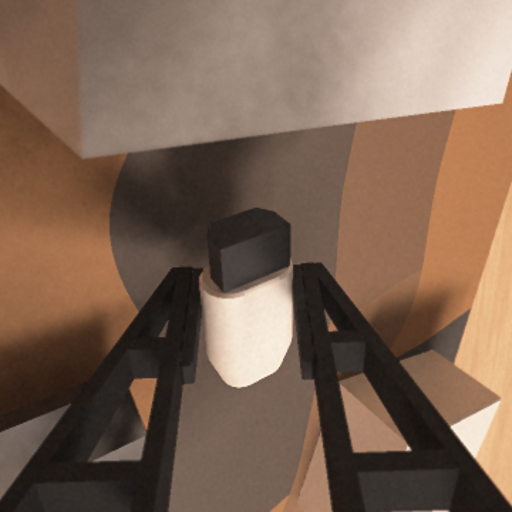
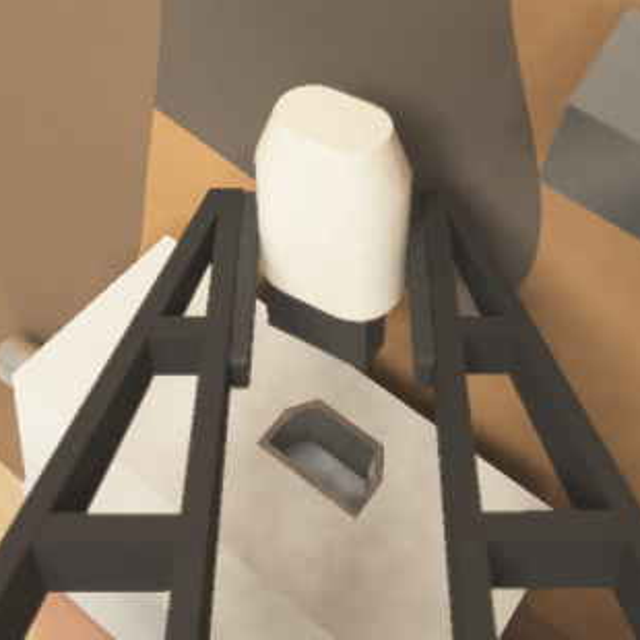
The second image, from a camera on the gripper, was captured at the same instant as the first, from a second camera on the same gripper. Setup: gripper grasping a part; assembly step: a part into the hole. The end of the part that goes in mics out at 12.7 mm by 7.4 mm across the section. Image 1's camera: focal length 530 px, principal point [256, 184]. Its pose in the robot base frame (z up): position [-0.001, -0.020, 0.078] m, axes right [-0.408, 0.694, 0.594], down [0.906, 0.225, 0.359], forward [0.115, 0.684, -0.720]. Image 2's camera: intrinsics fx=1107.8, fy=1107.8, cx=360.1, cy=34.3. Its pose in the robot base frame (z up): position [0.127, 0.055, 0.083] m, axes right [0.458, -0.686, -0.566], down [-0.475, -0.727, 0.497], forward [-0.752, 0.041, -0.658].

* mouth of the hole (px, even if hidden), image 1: [241, 90]
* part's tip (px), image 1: [244, 224]
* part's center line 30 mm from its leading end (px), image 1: [250, 360]
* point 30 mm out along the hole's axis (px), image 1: [225, 278]
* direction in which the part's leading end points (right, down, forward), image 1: [-0.03, -0.88, -0.48]
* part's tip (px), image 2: [332, 325]
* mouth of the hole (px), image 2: [328, 450]
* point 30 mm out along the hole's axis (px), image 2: [363, 317]
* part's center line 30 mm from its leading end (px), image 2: [333, 128]
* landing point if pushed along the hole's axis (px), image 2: [310, 421]
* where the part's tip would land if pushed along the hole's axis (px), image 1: [257, 86]

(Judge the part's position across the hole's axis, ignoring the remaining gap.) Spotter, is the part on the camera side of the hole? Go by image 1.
No

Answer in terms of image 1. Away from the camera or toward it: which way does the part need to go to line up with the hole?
toward

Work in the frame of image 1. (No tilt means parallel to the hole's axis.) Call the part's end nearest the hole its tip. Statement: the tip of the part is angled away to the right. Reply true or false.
false

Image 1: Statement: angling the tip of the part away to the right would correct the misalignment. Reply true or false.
true

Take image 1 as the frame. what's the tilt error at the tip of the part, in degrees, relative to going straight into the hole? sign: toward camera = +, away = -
+6°

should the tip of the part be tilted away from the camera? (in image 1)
yes

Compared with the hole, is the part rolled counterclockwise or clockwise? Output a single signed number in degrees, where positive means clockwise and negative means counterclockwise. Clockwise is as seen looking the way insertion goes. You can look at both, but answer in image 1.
-5

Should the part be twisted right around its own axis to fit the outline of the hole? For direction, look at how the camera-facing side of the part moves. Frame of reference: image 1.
yes
